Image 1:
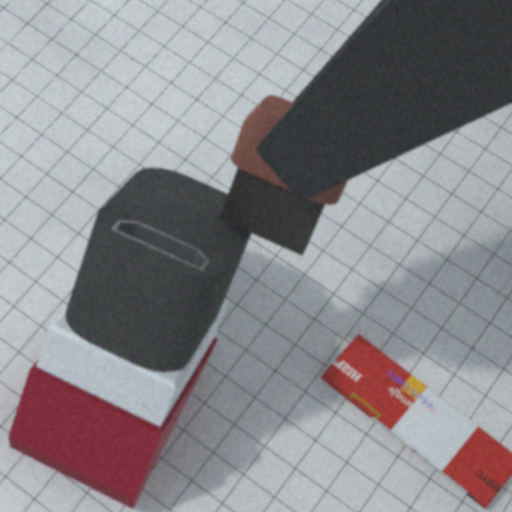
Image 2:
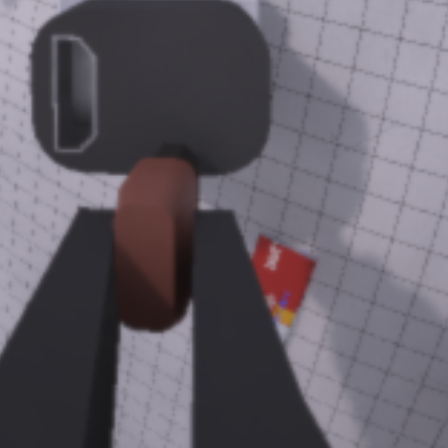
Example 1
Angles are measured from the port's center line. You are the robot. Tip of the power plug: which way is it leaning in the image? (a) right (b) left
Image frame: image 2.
a
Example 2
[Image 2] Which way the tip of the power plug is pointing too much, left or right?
It points too much to the right.
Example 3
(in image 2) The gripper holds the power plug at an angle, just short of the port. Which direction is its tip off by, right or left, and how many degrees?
Right, 8 degrees
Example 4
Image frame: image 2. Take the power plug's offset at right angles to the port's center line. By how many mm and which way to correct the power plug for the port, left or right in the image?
26.9 mm left
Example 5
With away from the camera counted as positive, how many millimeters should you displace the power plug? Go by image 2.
-12.2 mm
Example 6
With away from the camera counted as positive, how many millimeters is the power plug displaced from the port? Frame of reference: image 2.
12.2 mm
